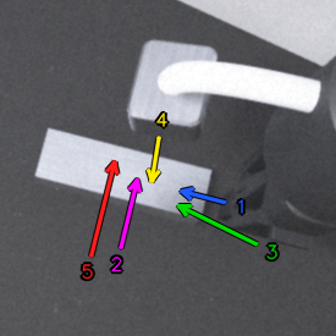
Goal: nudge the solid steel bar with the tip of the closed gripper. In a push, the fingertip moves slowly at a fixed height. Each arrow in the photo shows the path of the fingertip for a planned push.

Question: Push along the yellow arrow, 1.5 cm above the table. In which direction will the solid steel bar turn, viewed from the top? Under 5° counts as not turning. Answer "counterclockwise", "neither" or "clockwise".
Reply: clockwise
